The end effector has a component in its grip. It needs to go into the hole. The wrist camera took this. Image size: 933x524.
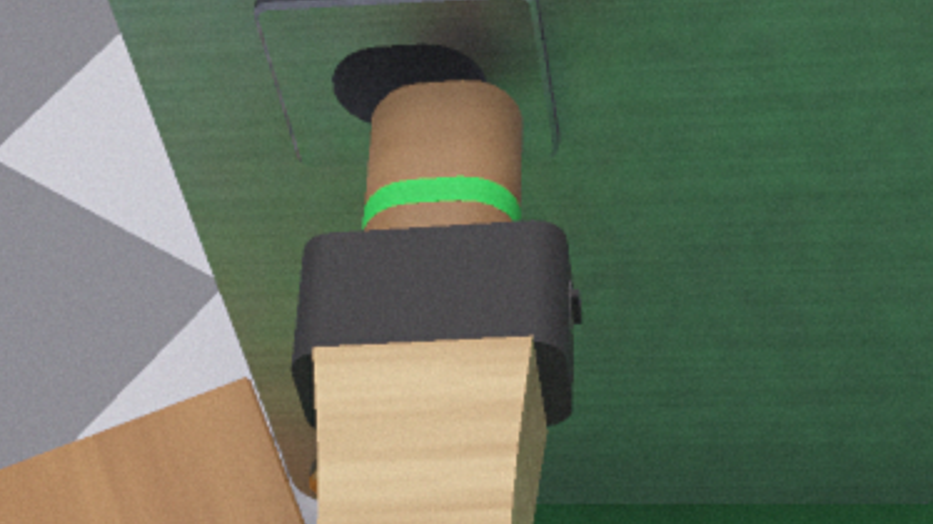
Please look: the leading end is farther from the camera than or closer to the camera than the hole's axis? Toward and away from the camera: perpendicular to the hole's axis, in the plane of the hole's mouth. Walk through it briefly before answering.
Leading end at [447, 118], hole at [409, 86]
Gap along the axis ≈ 3.2 mm
Pushed straight in, it lands at [451, 85]
Its miss has a component of 6.8 px closer to the camera
Scale that way ≈ 9.75 px/mm
Offset = 6.8 / 9.75 = 0.7 mm
So: Closer
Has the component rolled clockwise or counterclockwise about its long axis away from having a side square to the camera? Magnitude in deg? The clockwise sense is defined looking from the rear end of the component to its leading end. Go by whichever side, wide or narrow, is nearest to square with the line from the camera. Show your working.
Across its leading end, its midline runs from [377, 123] to [518, 113]
Square to the camera, that would run from [376, 114] to [518, 122]
So it's rolled about 10° counterclockwise
So: Counterclockwise, 10°
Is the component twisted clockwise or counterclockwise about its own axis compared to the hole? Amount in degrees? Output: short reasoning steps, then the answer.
Across its leading end, its midline runs from [377, 123] to [518, 113]
Matched to the hole, that would run from [377, 124] to [517, 112]
So it's rolled about 1° clockwise
So: Clockwise, 1°
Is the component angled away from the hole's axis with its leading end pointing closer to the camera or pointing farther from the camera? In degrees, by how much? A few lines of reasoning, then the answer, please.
If it were straight, the component would be seen about 47° from end-on
It's seen about 46° from end-on
Its rear end leans 47 - 46 = 1° closer to the camera, so its leading end points farther from the camera
So: Farther, 1°
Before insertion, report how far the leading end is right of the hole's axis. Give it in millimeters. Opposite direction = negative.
3.0
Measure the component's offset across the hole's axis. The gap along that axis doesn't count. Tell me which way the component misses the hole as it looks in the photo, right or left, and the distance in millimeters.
Right, 3.0 millimeters
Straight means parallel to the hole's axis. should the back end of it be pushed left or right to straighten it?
left
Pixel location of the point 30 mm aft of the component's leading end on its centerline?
[428, 462]
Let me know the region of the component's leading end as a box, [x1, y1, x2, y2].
[376, 80, 518, 154]
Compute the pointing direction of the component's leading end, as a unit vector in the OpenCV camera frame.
[0.06, -0.82, 0.57]
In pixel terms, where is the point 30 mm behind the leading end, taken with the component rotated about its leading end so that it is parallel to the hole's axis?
[401, 463]
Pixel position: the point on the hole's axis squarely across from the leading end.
[404, 119]
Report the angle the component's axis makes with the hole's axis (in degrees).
3°
